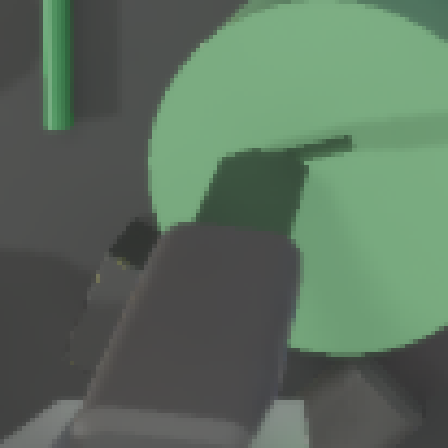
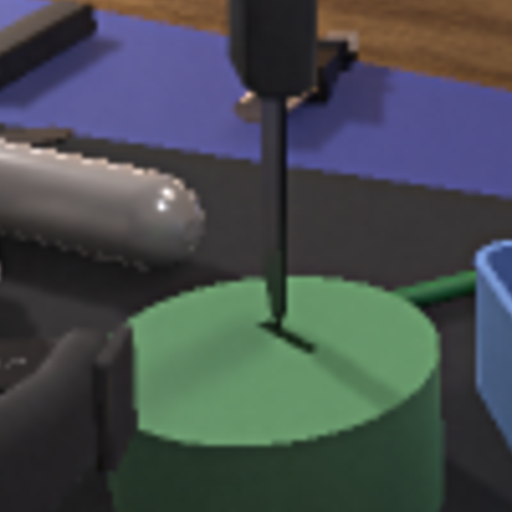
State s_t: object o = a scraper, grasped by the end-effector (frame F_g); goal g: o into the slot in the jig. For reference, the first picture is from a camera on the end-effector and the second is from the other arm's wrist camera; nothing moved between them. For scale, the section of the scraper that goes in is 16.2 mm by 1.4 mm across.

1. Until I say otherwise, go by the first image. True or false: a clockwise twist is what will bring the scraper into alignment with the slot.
False

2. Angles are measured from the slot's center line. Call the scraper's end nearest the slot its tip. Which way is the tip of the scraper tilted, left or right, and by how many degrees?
Left, 7.5 degrees

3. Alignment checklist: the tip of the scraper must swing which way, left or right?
right

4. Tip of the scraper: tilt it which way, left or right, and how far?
7.5° to the right

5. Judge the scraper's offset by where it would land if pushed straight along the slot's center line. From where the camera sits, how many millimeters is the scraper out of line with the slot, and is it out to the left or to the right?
7.2 mm, to the left
